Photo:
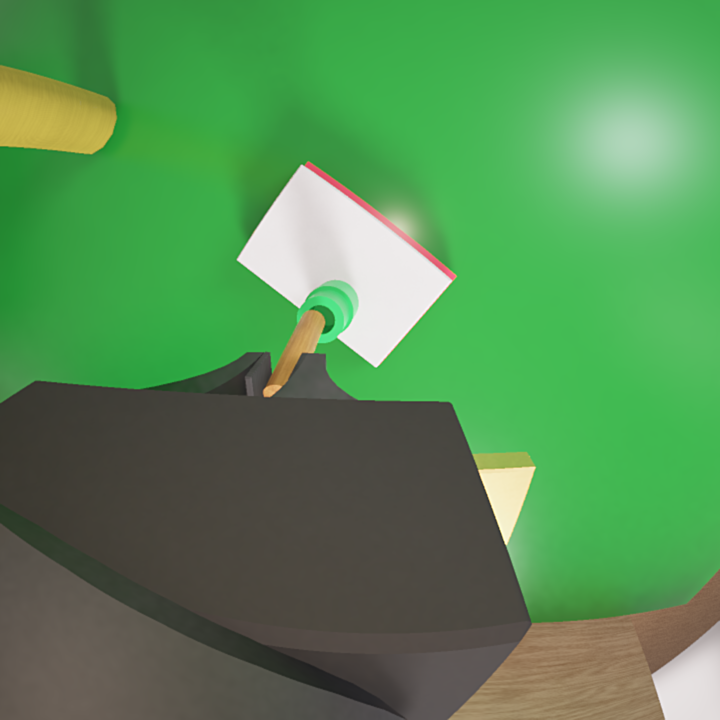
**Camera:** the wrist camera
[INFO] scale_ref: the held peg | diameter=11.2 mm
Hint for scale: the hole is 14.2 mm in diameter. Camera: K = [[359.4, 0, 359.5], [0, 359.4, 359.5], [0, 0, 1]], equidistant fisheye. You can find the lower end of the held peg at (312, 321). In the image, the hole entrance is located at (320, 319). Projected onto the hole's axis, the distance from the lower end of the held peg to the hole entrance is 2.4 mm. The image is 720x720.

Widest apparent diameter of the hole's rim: 30 px
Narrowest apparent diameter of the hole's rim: 29 px
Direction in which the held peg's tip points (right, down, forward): [0.11, -0.57, 0.82]
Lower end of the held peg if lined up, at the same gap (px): (319, 321)
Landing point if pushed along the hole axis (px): (314, 319)
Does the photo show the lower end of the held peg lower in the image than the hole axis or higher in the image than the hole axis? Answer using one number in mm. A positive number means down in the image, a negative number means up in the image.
0.0
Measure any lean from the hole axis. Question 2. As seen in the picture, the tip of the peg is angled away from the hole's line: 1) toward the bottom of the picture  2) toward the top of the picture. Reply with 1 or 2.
2
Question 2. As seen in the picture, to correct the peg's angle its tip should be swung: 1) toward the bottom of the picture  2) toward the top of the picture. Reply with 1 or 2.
1
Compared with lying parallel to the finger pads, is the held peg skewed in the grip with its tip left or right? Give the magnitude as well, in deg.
Right, 4 degrees
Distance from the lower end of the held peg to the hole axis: 2.9 mm
